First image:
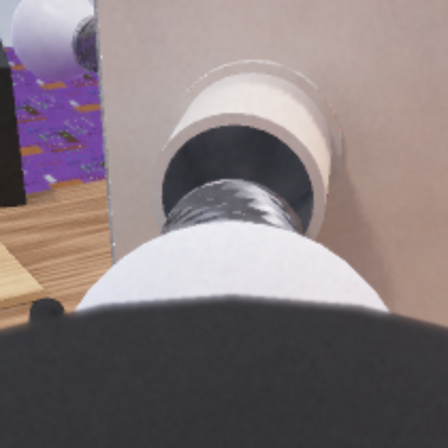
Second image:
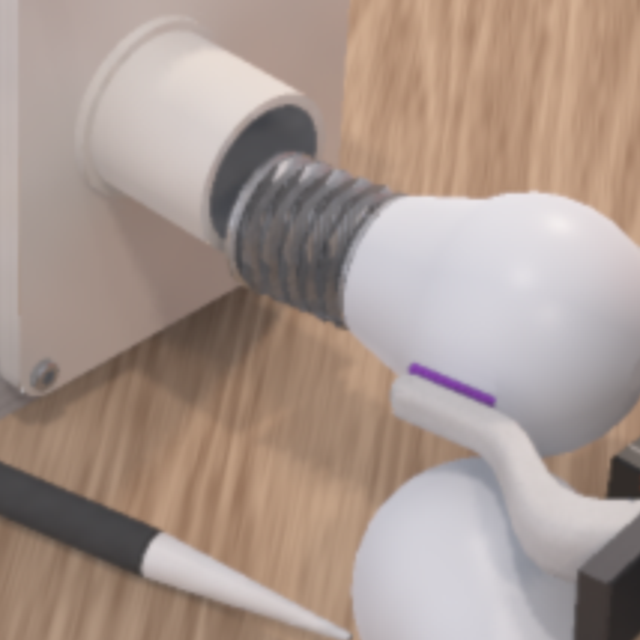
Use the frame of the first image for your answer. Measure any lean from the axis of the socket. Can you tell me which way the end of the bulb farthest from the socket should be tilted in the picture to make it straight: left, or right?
Left

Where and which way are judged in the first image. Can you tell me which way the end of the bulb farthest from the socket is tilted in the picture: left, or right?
Right

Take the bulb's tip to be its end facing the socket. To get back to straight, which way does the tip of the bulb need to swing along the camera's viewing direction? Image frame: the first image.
Toward the camera

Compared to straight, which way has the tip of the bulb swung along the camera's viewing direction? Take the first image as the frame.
Away from the camera

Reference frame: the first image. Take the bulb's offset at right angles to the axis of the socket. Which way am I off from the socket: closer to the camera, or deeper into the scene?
Deeper into the scene.

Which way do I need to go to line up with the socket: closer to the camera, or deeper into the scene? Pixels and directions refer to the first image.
Closer to the camera.
